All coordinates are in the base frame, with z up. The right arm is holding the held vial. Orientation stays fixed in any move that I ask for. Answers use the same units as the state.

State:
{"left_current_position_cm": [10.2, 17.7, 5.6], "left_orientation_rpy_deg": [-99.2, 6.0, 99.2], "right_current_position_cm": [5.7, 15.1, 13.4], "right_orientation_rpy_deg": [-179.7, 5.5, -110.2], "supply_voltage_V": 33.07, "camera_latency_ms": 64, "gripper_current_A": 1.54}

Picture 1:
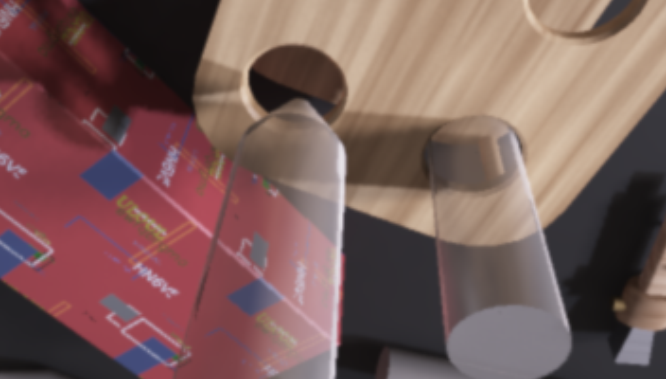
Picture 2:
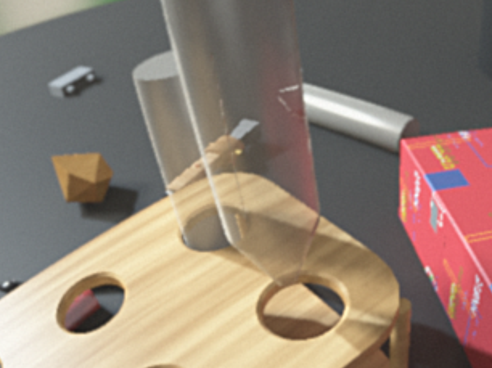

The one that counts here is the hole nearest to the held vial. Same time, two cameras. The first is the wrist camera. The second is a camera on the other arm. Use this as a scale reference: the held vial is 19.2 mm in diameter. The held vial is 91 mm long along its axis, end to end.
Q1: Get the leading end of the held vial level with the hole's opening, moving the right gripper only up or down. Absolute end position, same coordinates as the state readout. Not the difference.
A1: [5.7, 15.1, 12.5]
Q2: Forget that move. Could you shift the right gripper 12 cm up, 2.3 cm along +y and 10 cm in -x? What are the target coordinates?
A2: [-4.3, 17.4, 25.4]
